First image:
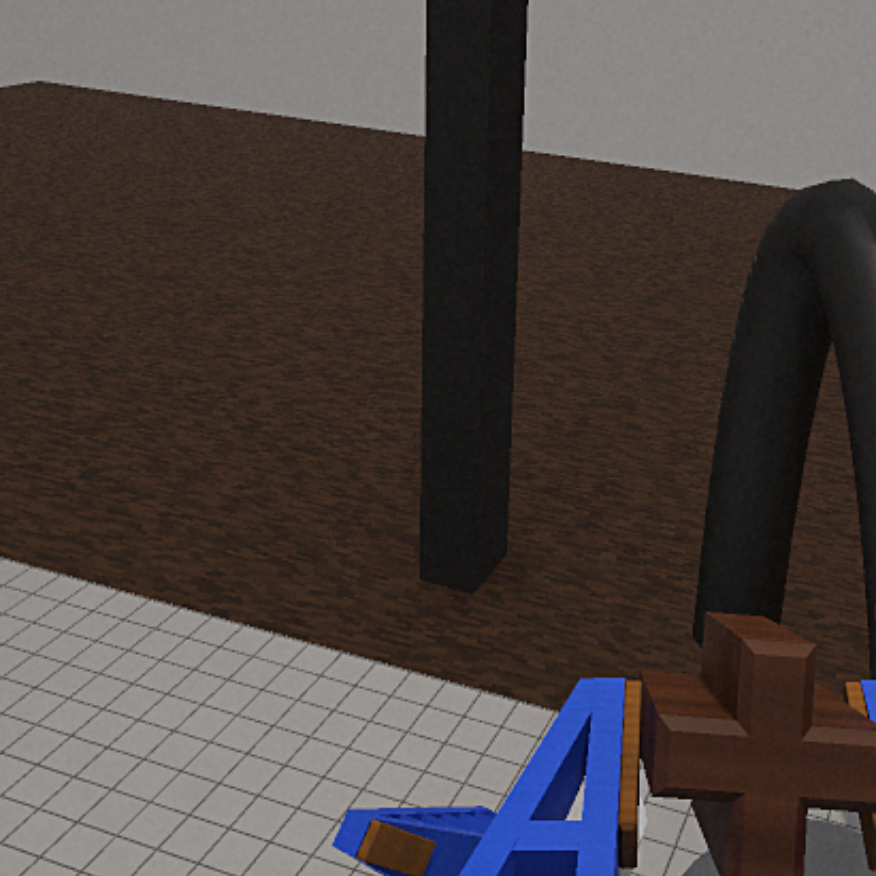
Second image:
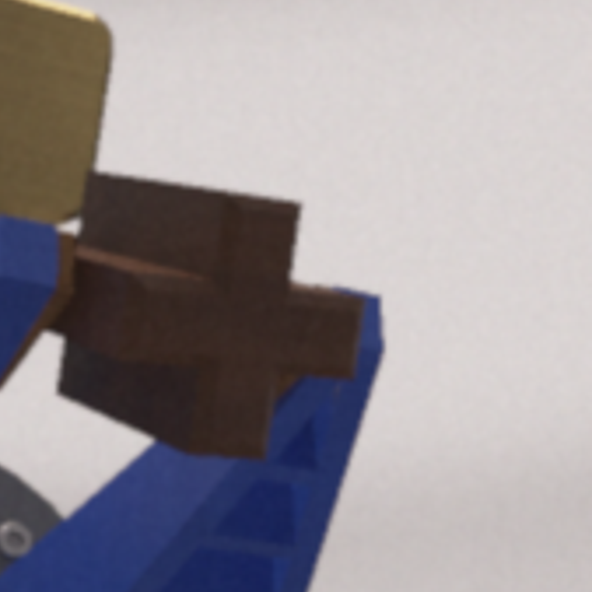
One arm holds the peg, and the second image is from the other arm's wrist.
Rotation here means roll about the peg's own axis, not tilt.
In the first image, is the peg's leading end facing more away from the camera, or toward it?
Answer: away

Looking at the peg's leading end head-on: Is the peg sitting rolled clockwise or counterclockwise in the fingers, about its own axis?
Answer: counterclockwise
